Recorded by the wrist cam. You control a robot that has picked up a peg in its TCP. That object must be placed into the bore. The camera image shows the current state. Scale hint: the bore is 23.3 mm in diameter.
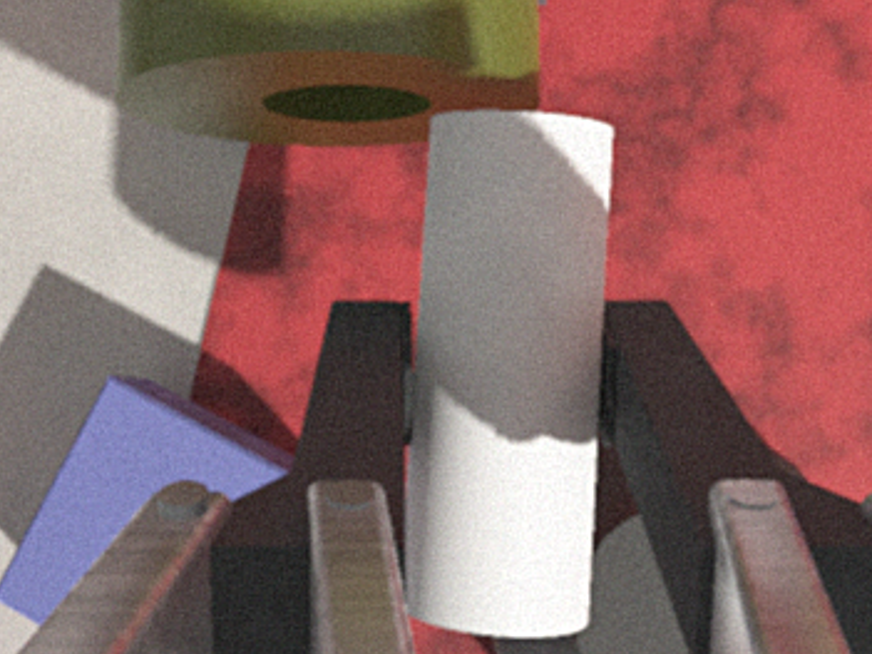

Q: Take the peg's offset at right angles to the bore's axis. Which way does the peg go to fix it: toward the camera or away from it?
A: Away from the camera, 10 mm.
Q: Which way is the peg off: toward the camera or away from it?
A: Toward the camera, 10 mm.
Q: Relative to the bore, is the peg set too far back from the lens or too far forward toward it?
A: Too far forward toward the lens, 10 mm.
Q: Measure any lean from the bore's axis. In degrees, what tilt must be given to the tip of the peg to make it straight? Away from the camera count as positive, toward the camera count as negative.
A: +5°
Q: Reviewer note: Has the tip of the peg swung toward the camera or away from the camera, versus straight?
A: The tip has swung 5° toward the camera.
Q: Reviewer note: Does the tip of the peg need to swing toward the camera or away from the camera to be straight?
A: The tip needs to swing 5° away from the camera.
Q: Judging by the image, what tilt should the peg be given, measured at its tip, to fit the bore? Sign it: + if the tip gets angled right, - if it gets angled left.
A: -4°
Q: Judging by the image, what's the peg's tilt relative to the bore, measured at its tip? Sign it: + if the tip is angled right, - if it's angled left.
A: 4°
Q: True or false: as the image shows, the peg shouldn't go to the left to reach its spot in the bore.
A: False
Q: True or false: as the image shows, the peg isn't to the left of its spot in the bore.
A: True
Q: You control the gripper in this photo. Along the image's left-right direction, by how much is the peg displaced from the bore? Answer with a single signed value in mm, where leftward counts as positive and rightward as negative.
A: -23 mm
